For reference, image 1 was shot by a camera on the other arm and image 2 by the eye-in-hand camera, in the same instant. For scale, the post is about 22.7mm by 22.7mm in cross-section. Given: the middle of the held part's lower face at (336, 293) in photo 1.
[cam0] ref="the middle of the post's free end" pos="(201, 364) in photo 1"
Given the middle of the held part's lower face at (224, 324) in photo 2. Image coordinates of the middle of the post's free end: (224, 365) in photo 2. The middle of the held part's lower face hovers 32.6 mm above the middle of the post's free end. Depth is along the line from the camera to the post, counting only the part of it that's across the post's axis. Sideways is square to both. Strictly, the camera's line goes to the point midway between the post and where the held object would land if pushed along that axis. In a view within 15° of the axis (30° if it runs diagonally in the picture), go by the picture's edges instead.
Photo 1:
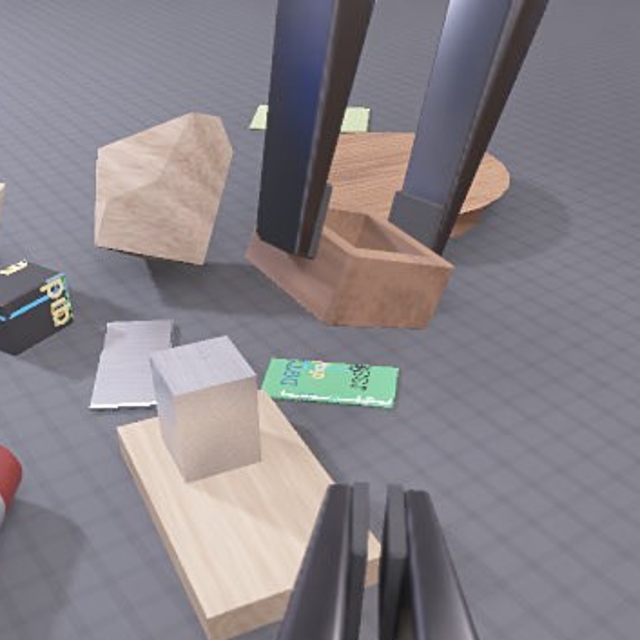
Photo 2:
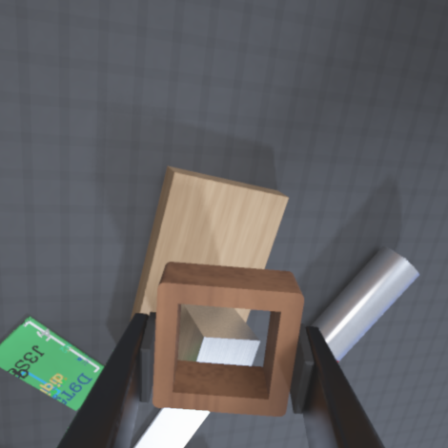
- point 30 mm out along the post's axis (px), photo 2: (258, 420)
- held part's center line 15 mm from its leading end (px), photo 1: (360, 233)
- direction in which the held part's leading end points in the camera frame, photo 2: [0.01, -0.36, 0.93]

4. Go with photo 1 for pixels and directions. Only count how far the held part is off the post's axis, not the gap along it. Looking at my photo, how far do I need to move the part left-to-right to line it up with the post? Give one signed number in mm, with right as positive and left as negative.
-34 mm

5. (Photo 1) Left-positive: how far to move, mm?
34 mm
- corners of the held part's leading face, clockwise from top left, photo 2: (165, 260), (294, 271), (277, 382), (159, 373)
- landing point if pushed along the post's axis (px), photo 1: (336, 408)
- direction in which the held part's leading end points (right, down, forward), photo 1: [-0.35, 0.82, 0.44]
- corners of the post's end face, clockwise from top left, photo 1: (148, 353), (226, 335), (256, 375), (173, 396)

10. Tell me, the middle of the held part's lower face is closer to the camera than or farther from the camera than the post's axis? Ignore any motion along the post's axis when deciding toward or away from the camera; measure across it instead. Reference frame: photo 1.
closer
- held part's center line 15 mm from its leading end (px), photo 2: (225, 351)

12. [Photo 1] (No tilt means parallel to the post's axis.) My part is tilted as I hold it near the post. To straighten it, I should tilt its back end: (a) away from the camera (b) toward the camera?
b

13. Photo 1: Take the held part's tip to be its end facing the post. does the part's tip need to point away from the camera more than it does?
yes

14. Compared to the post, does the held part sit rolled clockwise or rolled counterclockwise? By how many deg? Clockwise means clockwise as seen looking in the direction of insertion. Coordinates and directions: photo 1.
counterclockwise, 11°
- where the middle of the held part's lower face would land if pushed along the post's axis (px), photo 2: (187, 273)

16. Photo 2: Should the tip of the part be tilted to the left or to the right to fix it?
The tip should be tilted to the left.

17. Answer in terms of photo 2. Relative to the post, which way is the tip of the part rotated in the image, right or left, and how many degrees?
Right, 14 degrees

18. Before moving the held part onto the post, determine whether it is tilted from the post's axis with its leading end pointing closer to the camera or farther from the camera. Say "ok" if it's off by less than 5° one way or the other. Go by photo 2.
farther
